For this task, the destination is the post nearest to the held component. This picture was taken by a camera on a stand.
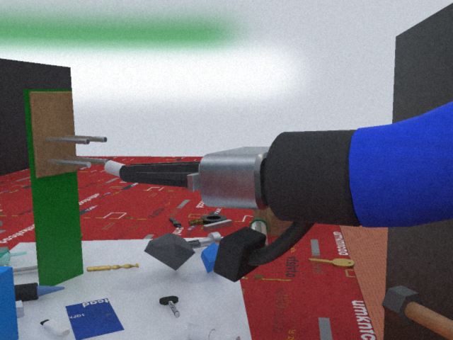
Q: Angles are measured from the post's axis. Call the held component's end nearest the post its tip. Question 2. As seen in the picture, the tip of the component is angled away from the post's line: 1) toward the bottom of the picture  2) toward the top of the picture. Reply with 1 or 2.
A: 2
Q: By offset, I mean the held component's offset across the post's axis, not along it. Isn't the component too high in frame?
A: No
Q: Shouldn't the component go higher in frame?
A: Yes
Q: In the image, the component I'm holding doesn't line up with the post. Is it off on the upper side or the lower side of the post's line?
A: lower
